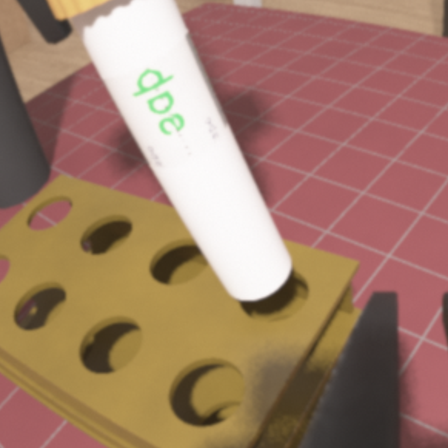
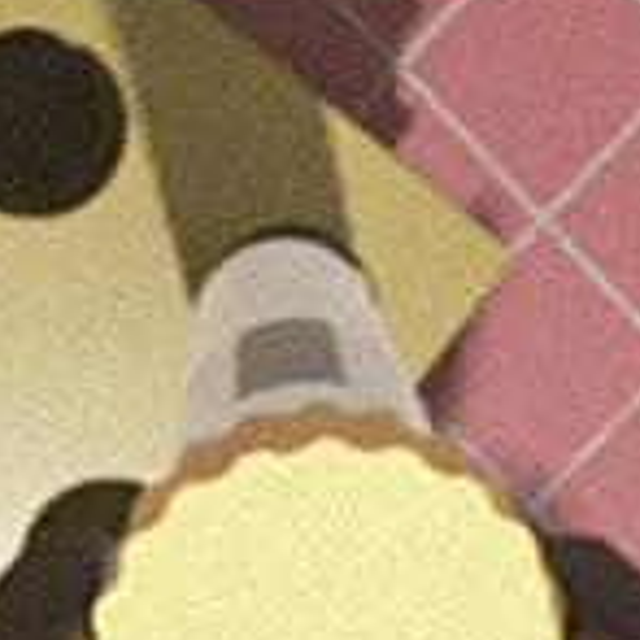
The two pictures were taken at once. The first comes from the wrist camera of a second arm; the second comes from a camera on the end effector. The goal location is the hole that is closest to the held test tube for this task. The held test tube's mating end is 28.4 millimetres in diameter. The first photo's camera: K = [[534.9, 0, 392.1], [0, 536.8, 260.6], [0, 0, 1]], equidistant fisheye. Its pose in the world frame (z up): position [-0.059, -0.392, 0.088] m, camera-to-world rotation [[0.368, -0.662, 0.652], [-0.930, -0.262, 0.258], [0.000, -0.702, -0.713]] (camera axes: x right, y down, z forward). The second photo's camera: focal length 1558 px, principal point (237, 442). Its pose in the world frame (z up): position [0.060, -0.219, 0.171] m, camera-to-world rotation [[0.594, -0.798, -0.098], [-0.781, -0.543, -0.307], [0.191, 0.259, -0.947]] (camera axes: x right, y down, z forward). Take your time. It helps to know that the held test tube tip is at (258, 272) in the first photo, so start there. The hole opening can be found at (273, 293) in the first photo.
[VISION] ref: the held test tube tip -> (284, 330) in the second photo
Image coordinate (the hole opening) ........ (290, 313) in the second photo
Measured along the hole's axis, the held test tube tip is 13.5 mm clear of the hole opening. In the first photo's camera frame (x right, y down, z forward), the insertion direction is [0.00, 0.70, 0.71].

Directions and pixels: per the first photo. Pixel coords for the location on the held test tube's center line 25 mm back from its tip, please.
(233, 229)

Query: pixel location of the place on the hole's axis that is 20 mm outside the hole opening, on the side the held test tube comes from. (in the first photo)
(265, 259)

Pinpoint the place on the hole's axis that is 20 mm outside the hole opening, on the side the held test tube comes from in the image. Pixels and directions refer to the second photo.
(319, 337)

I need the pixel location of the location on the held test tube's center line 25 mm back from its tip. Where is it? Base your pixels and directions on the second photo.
(288, 363)

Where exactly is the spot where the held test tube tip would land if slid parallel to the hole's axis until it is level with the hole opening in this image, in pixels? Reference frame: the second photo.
(266, 314)

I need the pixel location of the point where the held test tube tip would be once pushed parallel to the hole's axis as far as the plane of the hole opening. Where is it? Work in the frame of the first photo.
(264, 295)

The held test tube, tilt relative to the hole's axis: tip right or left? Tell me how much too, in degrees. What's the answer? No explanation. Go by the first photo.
Right, 11.2°

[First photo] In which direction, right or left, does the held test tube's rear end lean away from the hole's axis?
Left
